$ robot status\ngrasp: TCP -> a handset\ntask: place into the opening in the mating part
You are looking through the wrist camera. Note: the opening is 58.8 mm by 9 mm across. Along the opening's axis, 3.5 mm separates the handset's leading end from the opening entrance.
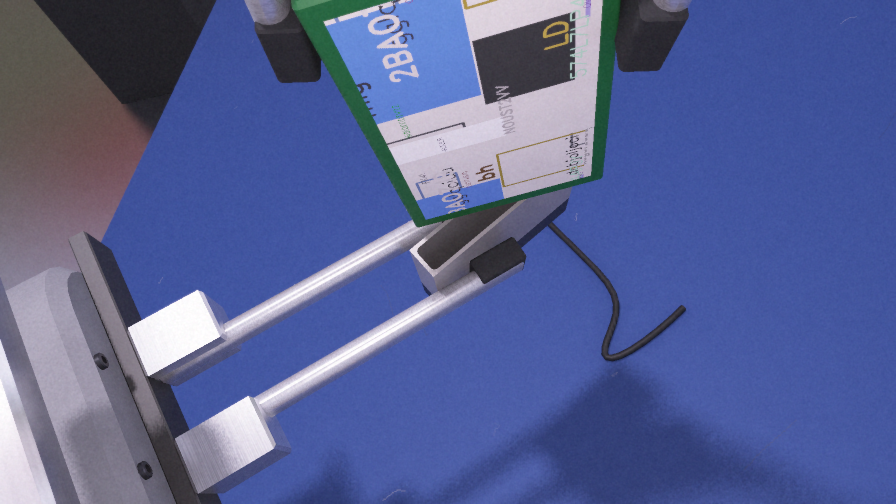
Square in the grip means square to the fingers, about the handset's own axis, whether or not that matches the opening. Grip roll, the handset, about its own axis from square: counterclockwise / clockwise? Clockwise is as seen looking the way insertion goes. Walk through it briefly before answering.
Across its tip, its midline runs from (417, 217) to (596, 169)
Square in the fingers, that would run from (415, 203) to (599, 183)
So it's rolled about 10° counterclockwise
Answer: counterclockwise

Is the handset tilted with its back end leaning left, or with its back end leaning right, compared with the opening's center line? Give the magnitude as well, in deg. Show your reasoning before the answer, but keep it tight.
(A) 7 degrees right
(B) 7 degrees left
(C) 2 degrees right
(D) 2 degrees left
Tip at (505, 193)
50 mm back along its center line: (485, 97)
If it were straight, that would be at (510, 103)
The difference has a component of 25.2 px left
At about 4.37 px/mm, that's 25.2 / 4.37 = 5.8 mm
Its back end leans asin(5.8 / 50) = 7° that way, so its tip points right
Answer: B

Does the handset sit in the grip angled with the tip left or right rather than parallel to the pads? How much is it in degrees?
right, 10 degrees

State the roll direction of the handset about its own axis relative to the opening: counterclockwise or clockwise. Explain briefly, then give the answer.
Across its tip, its midline runs from (417, 217) to (596, 169)
Matched to the opening, that would run from (436, 253) to (573, 135)
So it's rolled about 28° clockwise
Answer: clockwise

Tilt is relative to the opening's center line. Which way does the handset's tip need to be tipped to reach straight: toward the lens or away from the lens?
Away from the lens, by 2°.

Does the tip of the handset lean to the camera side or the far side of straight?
It leans to the camera side, by 2°.

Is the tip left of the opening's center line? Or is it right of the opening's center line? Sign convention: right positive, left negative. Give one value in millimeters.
2.5

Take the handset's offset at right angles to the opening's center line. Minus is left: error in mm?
2.5 mm

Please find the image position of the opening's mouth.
(497, 200)

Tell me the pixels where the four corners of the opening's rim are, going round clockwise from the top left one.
(414, 250), (556, 133), (576, 152), (433, 271)

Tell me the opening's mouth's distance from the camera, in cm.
19.6 cm

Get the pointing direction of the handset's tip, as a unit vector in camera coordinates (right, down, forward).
[0.18, 0.36, 0.92]

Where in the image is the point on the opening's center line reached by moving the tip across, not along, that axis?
(497, 196)

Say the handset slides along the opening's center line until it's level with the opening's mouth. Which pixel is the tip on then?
(505, 198)
